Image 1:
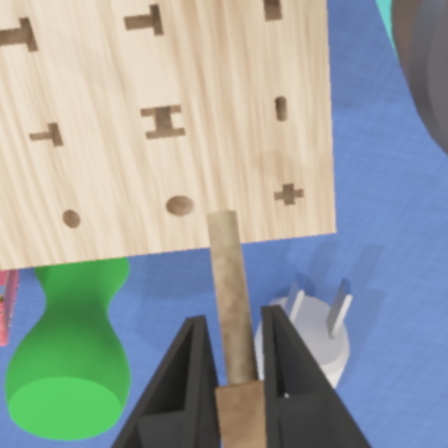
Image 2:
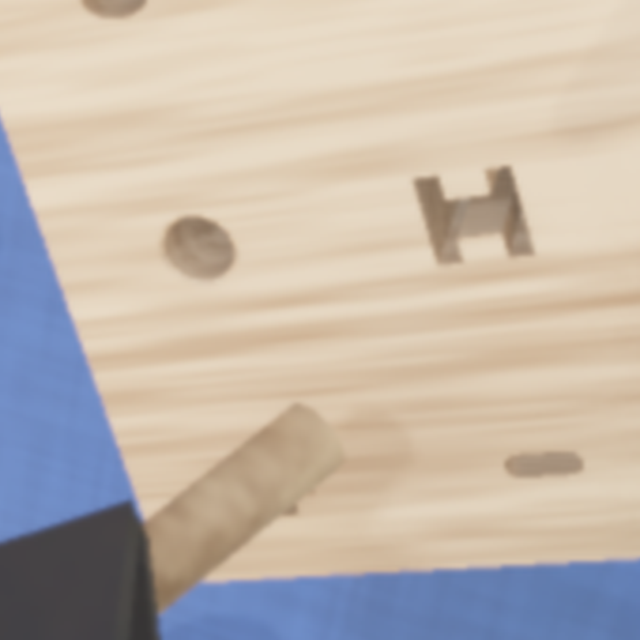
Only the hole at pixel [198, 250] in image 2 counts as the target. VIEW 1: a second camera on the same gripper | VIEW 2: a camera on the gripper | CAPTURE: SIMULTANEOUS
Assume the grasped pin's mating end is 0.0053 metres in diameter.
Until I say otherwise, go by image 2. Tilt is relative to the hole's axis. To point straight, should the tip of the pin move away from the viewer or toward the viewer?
away
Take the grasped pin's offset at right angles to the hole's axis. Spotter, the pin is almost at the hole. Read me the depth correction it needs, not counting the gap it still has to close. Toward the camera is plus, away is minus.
+1 mm
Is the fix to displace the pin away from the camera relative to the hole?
No
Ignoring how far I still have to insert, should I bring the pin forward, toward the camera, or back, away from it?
I should bring it forward.
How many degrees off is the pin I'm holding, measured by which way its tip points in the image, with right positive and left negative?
25°
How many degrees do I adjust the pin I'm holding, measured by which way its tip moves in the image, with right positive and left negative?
-25°
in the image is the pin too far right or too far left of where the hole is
too far right
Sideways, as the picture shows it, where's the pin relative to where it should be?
Too far right
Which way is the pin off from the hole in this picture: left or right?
right
